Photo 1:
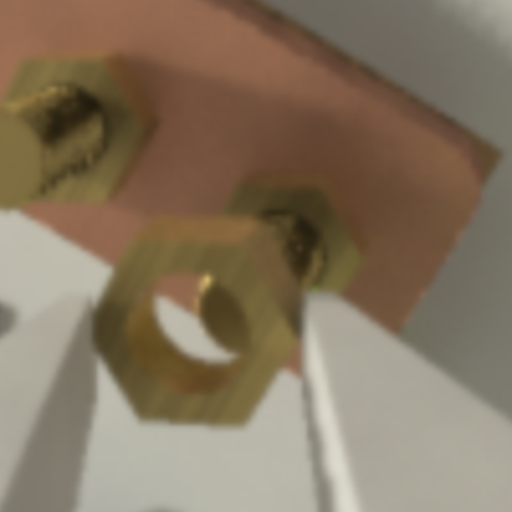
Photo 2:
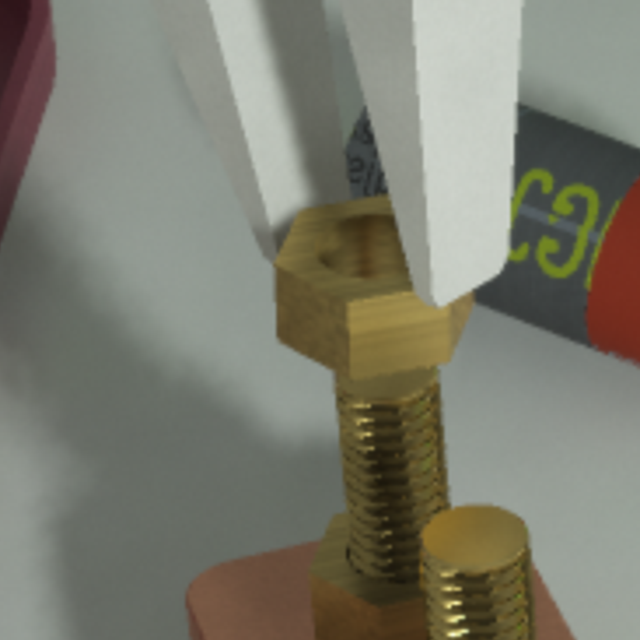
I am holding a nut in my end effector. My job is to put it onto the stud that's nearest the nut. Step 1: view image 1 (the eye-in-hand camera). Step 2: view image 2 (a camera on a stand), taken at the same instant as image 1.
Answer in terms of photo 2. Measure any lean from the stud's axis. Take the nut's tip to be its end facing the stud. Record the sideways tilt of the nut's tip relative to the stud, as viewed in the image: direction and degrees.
Left, 3°

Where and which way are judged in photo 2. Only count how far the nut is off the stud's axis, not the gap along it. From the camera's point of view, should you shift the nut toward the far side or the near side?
The far side

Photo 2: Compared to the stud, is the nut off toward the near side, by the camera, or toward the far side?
Toward the near side, 4 mm.

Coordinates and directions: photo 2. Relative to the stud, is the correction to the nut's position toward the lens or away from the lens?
Away from the lens

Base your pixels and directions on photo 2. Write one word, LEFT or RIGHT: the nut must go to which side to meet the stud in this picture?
RIGHT

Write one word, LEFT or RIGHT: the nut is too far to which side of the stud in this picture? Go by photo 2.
LEFT

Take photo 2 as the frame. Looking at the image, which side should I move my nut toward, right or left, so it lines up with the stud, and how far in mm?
Right, 1 mm
